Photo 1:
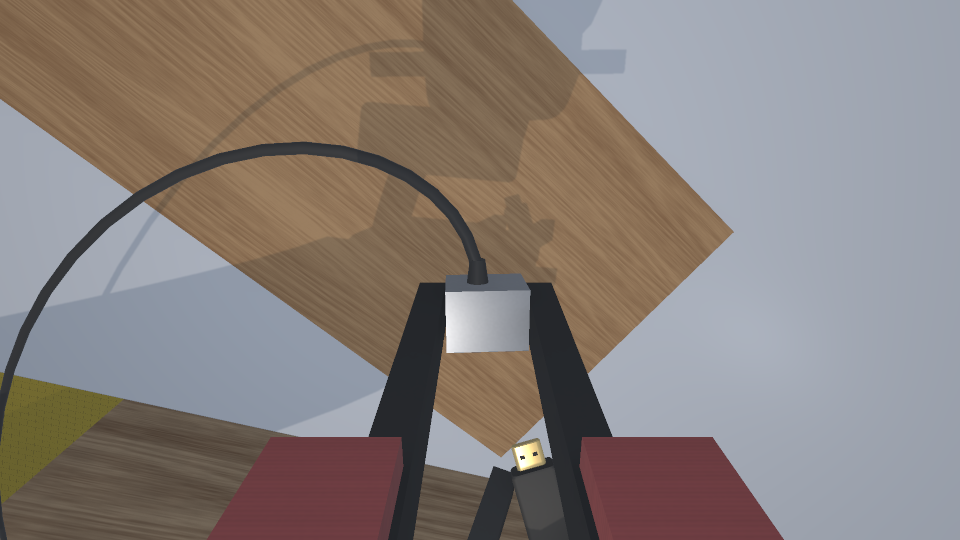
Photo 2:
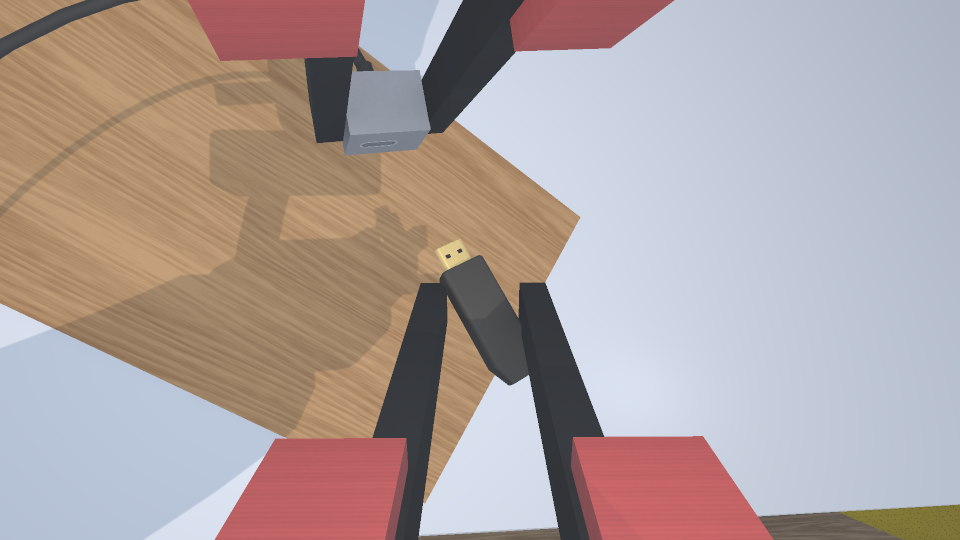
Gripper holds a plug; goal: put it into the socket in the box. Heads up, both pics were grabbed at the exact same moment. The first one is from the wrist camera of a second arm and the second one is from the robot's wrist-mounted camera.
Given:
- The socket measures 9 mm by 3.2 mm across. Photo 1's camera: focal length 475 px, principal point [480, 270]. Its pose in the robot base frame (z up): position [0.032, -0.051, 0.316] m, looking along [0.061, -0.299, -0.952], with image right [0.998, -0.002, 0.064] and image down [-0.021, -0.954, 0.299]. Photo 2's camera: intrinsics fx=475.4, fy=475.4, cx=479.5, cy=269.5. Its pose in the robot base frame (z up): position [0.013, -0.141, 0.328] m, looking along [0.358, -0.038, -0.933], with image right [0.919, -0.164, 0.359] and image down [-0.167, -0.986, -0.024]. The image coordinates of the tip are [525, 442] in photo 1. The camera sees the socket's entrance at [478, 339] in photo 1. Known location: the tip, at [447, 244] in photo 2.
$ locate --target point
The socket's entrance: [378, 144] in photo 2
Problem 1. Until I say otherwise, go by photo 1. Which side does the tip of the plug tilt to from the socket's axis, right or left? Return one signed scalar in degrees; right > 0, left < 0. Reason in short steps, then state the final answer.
Tip at [525, 442]
20 mm back along its center line: [544, 511]
If it were straight, that would be at [523, 503]
The difference has a component of 19.6 px right
At about 3.53 px/mm, that's 19.6 / 3.53 = 5.6 mm
Its back end leans asin(5.6 / 20) = 16° that way, so its tip points left
=> -16
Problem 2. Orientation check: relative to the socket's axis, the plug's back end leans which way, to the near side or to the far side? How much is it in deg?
Near side, 13°
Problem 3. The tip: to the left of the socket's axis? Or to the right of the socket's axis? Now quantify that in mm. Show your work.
Tip at [525, 442], socket at [478, 339]
Gap along the axis ≈ 30.0 mm
Pushed straight in, it lands at [527, 342]
Its miss has a component of 49.1 px right
Scale that way ≈ 3.76 px/mm
Offset = 49.1 / 3.76 = 13.1 mm
=> Right, 13.1 mm
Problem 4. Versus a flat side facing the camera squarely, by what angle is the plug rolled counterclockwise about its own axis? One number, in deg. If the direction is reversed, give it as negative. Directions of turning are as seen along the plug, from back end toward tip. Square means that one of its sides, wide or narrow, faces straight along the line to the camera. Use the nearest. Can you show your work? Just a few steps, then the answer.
Across its tip, its midline runs from [511, 446] to [539, 438]
Square to the camera, that would run from [511, 446] to [539, 438]
So it's rolled about 0°
=> 0
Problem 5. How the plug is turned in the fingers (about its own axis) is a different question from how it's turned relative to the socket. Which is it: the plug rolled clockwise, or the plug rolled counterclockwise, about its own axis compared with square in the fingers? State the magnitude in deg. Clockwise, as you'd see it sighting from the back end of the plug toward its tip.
Clockwise, 16°
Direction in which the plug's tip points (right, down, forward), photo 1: [-0.27, -0.96, 0.00]
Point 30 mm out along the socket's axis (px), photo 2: [399, 253]
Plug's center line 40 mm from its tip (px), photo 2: [521, 375]
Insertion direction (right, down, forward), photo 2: [-0.19, -0.98, 0.02]
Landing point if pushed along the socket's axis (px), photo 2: [427, 137]
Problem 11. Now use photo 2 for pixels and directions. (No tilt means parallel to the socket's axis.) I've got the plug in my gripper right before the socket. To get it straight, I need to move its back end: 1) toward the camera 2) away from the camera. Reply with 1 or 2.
2
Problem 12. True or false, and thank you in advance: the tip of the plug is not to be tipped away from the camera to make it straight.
True
